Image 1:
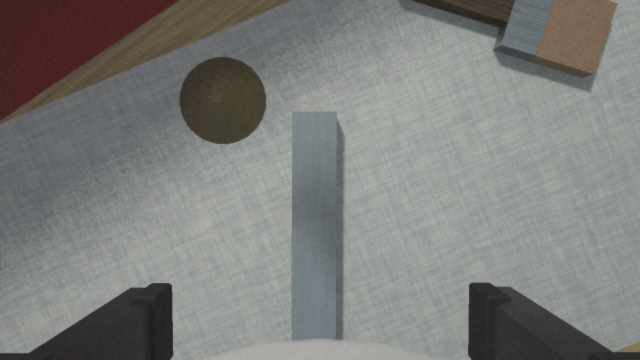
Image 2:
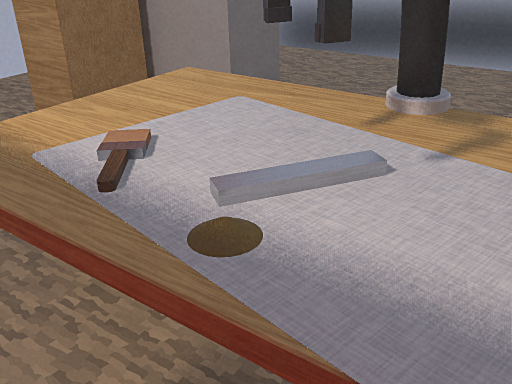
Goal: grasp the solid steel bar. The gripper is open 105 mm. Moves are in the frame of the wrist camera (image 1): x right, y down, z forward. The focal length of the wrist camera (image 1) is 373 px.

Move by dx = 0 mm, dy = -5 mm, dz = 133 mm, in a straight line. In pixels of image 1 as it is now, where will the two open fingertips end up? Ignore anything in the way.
(246, 243) and (394, 243)

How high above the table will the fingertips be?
19 mm

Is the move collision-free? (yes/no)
yes

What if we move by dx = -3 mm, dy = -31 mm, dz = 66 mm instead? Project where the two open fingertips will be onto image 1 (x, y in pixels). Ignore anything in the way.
(216, 216) and (413, 215)
